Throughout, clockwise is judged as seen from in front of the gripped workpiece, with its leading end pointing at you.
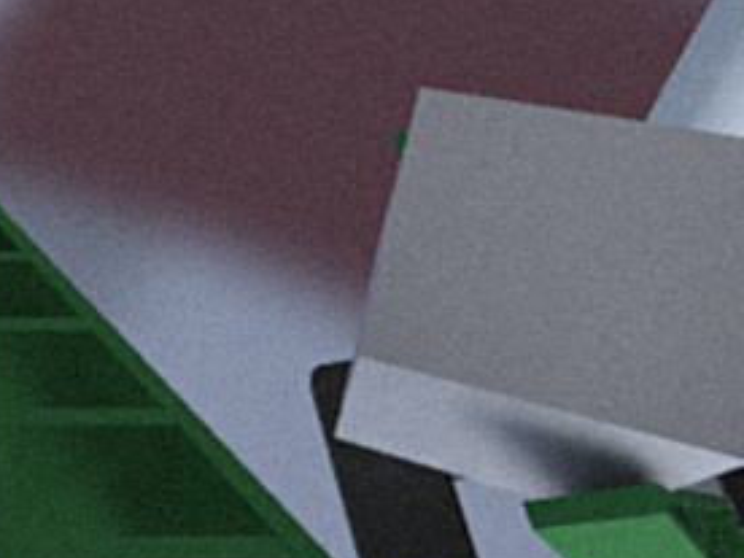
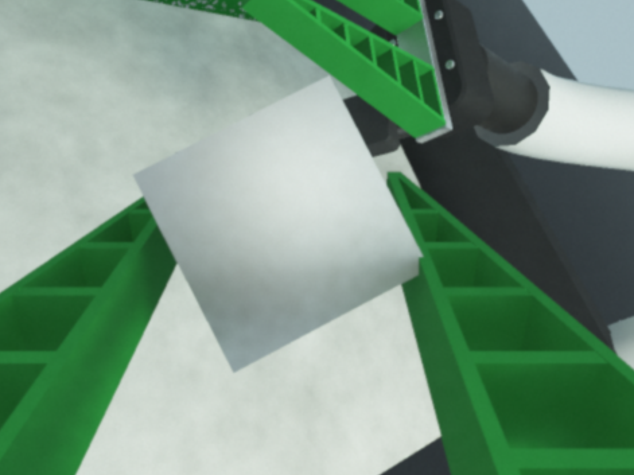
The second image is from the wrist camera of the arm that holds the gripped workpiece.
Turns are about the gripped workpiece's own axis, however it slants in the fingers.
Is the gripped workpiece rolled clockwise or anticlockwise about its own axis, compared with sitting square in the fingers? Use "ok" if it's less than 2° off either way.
Clockwise
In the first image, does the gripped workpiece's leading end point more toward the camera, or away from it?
Toward
